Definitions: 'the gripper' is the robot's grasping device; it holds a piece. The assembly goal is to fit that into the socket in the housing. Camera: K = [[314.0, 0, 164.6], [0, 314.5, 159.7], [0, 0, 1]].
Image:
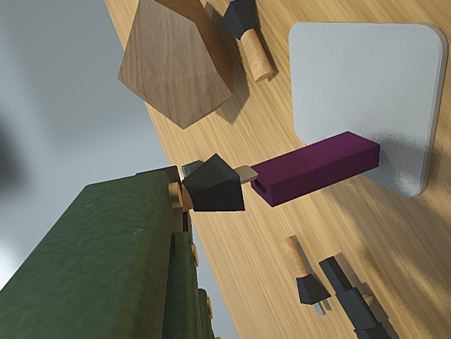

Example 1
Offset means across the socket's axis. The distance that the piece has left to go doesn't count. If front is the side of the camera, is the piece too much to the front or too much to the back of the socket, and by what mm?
Too much to the front, 9.7 mm.
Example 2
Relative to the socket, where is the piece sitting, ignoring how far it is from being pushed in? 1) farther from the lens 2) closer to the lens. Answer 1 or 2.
2
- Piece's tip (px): (253, 172)
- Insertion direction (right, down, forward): [0.94, -0.33, 0.11]
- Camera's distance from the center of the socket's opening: 11.3 cm
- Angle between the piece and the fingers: 73°
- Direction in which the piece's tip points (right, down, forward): [0.94, -0.33, 0.11]
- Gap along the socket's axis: 3.8 mm
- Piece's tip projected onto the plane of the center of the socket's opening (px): (264, 168)
